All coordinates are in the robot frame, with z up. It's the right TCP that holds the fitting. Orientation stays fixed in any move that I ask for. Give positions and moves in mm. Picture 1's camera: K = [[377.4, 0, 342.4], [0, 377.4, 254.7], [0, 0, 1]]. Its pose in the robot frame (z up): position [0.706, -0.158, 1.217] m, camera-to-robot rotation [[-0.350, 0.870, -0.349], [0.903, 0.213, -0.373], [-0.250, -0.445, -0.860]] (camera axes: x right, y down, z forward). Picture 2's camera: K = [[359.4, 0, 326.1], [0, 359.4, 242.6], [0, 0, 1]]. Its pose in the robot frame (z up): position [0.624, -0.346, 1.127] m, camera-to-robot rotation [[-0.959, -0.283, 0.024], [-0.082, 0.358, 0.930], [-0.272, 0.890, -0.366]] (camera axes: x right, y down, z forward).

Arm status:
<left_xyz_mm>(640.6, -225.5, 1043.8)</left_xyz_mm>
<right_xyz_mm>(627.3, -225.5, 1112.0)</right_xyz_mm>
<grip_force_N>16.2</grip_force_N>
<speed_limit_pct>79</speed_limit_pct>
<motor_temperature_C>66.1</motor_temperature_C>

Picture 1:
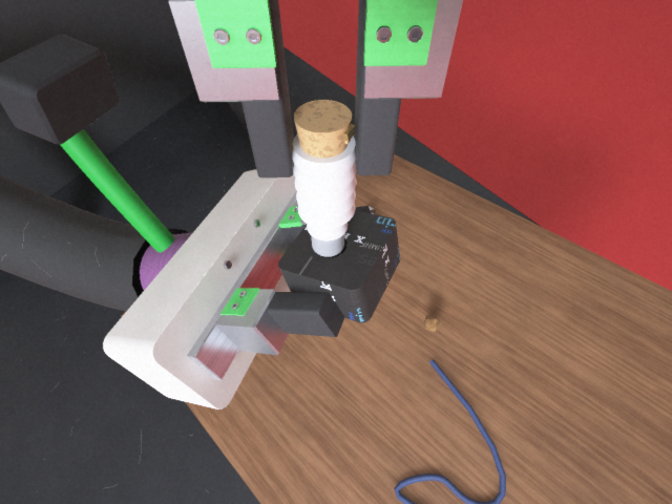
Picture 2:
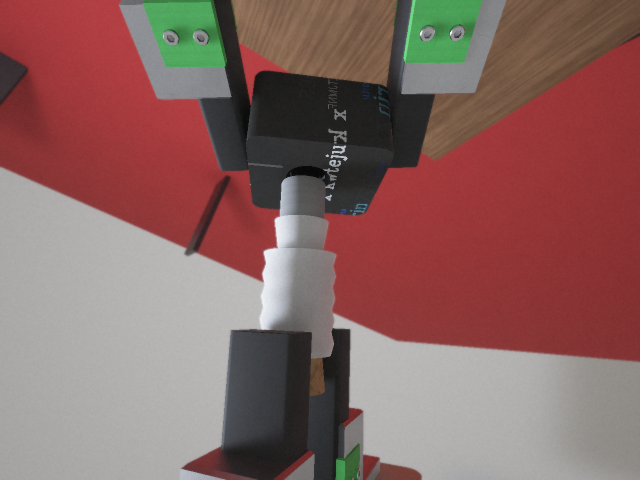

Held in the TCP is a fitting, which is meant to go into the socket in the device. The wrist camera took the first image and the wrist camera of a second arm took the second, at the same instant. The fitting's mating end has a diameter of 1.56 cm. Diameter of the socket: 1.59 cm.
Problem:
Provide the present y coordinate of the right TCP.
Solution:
-225.5
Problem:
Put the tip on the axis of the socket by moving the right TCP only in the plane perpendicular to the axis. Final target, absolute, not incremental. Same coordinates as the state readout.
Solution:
(625.8, -224.9, 1111.6)
